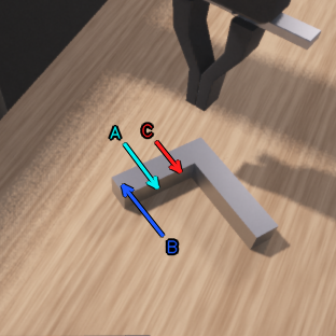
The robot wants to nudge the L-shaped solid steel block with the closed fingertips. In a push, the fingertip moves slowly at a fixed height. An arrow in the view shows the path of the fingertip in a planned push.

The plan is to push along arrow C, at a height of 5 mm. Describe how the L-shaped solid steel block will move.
It slides along with almost no turn.
